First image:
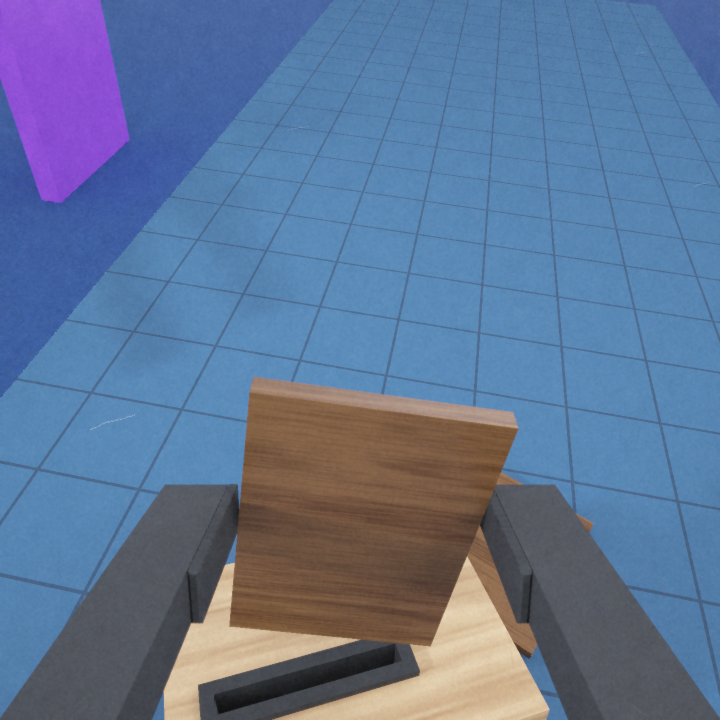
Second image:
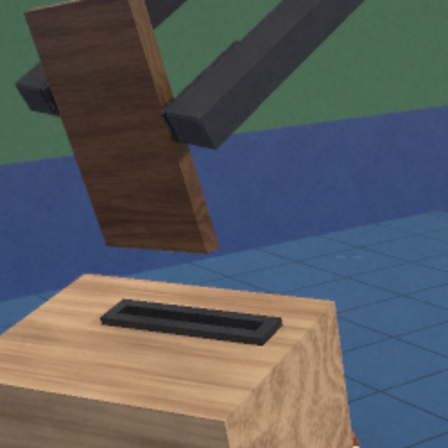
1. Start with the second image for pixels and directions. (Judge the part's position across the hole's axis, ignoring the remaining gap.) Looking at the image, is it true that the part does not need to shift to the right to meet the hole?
No
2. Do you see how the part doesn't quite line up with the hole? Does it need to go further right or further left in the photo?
It needs to go further right.
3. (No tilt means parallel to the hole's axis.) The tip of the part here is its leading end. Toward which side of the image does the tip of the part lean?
Right
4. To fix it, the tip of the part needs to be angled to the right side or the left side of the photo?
It needs to be angled to the left side.
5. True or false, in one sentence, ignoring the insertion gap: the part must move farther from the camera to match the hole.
False, it must not move farther from the camera.
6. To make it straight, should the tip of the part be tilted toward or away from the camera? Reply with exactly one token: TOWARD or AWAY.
AWAY
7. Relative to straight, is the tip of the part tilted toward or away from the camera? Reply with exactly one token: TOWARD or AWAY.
TOWARD
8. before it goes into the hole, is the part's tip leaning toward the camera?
yes
